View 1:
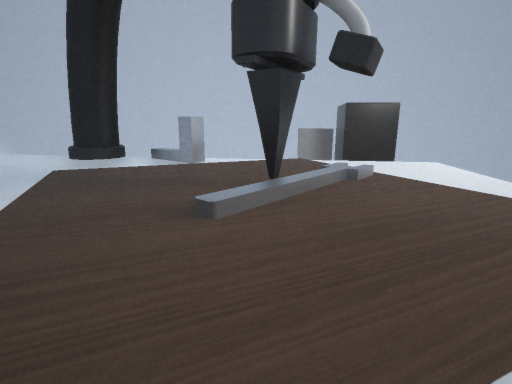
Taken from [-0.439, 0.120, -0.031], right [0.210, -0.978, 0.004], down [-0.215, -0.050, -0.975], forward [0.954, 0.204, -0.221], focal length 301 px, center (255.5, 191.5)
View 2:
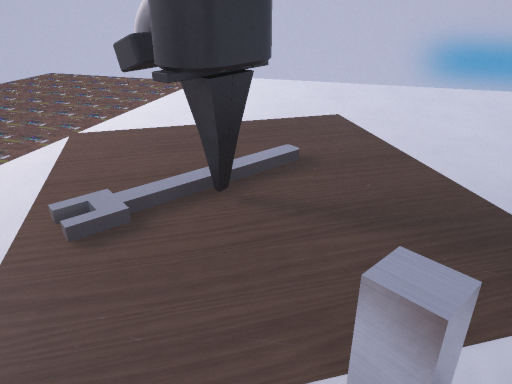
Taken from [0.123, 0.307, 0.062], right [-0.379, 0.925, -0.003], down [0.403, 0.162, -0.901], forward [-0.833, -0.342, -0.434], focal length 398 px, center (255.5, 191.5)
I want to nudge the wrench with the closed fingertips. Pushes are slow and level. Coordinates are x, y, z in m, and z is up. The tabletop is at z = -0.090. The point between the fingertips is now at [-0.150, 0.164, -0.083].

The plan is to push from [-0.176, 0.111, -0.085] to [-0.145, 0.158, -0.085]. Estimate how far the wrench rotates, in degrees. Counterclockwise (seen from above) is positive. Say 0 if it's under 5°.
-20
